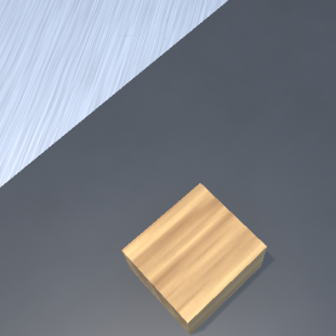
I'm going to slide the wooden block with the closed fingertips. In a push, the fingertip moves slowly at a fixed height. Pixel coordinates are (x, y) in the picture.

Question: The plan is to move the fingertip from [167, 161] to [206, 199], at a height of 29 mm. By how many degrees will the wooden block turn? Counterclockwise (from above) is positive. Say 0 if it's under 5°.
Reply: -23
